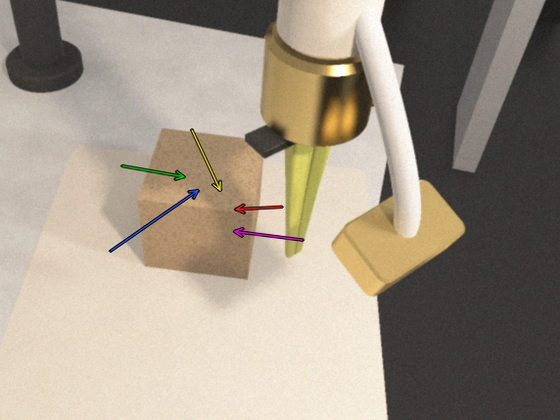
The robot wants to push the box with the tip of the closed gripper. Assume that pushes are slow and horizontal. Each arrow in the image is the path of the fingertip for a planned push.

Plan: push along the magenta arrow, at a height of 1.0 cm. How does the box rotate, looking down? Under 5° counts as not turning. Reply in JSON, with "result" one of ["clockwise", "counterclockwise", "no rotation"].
{"result": "no rotation"}
